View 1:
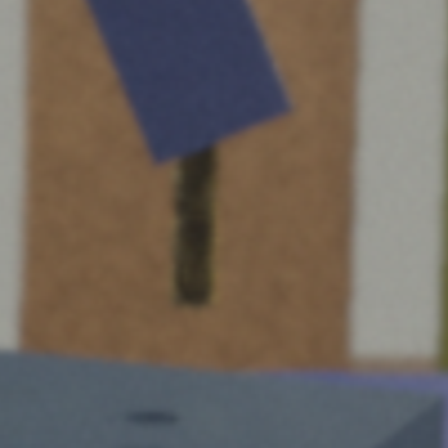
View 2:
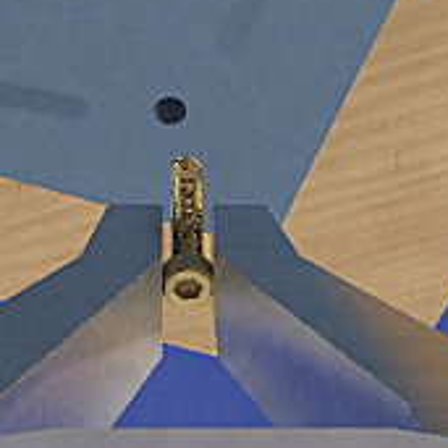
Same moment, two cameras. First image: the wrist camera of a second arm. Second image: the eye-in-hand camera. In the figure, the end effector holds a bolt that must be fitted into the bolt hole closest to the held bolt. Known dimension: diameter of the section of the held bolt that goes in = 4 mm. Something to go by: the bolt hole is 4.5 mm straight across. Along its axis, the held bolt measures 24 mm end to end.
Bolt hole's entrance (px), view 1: (151, 417)
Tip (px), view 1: (192, 304)
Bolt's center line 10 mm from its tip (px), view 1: (195, 179)
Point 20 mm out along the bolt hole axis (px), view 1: (157, 165)
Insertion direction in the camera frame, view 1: [-0.02, 1.00, 0.06]
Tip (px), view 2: (185, 167)
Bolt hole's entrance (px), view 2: (170, 111)
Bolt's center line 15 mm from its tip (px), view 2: (187, 241)
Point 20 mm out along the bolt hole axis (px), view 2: (170, 202)
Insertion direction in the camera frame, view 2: [0.00, -0.51, 0.86]
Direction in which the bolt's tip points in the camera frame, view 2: [0.00, -0.51, 0.86]
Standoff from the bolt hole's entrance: 0.9 cm
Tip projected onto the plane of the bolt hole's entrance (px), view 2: (184, 129)
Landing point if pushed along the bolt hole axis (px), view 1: (189, 414)
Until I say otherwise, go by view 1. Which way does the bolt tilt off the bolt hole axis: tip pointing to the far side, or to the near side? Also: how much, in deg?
0 degrees
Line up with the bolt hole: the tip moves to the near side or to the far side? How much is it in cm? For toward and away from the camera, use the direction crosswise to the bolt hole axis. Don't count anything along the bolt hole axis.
0.2 cm to the near side
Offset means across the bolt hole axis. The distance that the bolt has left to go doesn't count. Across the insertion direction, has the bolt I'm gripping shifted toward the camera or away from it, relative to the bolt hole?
It has shifted away from the camera.
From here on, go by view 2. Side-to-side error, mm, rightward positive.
2 mm
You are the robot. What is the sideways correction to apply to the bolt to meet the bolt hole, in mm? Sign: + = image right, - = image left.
-2 mm
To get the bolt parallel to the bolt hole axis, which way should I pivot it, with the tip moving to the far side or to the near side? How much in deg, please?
0 degrees
